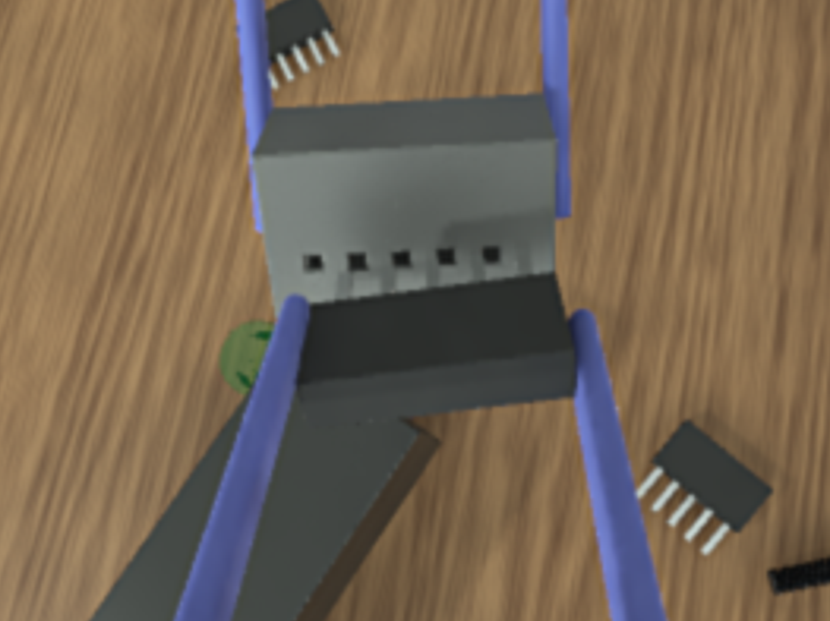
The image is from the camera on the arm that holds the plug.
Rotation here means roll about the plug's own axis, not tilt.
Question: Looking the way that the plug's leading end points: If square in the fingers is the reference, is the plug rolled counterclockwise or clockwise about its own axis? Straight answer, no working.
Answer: Counterclockwise
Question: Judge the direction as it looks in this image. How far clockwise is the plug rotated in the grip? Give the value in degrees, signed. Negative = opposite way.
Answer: -11
